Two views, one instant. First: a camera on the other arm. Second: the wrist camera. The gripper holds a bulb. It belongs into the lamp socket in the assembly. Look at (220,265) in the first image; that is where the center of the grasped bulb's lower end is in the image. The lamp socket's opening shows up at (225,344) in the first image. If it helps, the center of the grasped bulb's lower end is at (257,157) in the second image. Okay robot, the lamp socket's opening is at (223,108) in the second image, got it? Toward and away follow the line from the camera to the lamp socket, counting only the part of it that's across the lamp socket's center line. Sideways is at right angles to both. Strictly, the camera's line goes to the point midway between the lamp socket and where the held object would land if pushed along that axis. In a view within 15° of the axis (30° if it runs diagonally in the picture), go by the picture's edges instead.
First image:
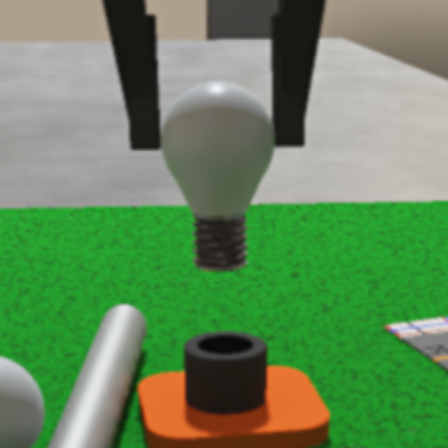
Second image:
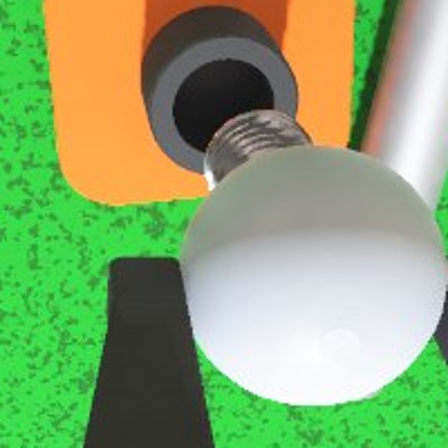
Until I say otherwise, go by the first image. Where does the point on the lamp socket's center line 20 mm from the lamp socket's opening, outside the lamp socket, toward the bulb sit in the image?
(224,257)
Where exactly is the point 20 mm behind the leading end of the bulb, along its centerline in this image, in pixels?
(218,172)
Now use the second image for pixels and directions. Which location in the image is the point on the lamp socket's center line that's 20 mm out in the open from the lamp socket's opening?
(250,170)
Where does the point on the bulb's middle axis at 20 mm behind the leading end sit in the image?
(294,243)
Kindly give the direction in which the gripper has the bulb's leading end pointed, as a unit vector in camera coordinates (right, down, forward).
[0.01, -0.52, 0.85]
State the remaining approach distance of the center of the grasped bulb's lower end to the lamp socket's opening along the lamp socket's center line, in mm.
18.5 mm
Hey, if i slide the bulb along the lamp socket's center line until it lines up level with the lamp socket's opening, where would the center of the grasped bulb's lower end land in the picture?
(231,101)
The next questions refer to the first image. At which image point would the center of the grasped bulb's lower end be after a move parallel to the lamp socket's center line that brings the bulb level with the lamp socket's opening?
(221,346)
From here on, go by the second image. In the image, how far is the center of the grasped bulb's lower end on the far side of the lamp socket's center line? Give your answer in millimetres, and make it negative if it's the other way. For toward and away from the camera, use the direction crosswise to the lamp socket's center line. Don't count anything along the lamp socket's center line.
-0.4
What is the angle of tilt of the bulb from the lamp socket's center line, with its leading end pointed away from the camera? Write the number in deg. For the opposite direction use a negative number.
-2
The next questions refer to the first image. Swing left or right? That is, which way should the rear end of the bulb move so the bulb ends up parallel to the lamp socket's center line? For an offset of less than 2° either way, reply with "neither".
neither
